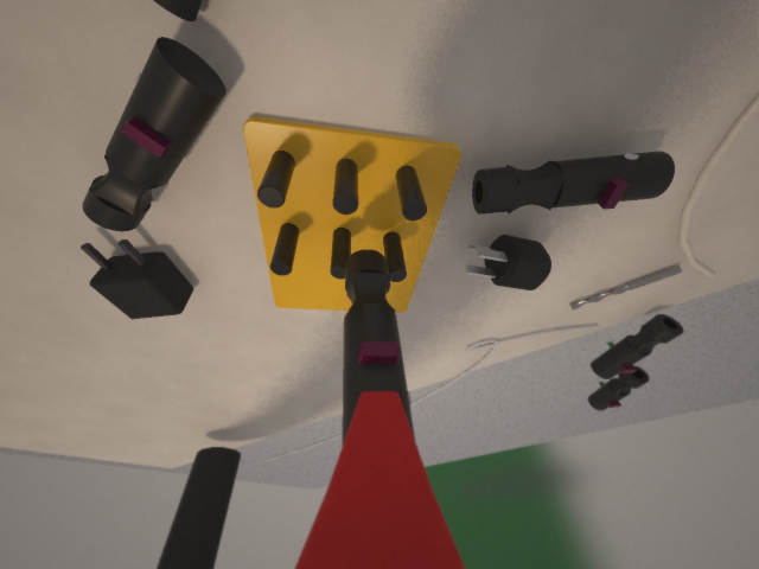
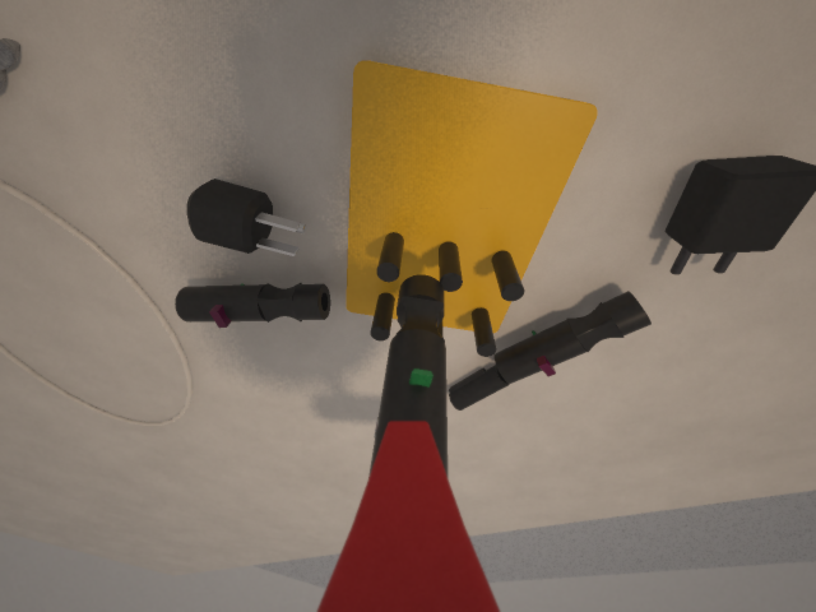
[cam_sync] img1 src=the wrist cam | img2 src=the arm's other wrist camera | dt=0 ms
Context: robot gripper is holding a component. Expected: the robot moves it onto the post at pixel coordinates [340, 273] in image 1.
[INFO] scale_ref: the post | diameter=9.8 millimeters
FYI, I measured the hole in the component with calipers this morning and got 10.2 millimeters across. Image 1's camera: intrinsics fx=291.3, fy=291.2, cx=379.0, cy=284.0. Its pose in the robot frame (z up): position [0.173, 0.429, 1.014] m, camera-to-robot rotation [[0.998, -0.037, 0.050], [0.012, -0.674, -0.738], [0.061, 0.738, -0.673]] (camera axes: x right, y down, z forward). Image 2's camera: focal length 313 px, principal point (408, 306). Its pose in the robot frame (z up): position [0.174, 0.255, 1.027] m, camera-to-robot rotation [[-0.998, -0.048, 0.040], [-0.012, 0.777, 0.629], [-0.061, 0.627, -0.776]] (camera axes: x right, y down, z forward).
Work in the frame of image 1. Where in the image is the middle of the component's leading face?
(366, 265)
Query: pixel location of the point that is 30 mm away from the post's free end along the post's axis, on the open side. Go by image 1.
(338, 326)
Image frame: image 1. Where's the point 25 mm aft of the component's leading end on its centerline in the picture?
(369, 306)
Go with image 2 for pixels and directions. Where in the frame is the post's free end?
(451, 283)
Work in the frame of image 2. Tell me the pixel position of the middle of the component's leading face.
(421, 292)
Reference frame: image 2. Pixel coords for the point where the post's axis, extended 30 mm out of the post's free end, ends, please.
(454, 332)
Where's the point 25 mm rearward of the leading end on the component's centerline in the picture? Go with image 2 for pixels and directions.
(418, 334)
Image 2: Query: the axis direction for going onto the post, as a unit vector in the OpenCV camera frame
[0.06, -0.63, 0.78]
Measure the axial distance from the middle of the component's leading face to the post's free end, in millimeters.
1 mm
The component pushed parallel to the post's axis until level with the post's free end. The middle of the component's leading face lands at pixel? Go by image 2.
(421, 291)
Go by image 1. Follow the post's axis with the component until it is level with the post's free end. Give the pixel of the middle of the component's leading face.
(366, 264)
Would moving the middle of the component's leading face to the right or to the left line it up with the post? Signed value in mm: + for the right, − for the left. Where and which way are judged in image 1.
-12
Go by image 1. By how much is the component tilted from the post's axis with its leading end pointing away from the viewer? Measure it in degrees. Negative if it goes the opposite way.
3
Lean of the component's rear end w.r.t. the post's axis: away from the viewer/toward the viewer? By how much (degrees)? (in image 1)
Toward, 3°
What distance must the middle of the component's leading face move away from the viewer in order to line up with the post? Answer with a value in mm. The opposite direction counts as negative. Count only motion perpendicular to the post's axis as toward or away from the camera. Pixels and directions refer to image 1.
6
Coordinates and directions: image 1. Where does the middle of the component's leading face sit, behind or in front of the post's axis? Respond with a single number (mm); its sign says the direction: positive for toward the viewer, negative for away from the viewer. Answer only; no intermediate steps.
6
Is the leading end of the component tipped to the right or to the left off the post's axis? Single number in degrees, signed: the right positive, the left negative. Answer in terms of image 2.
1
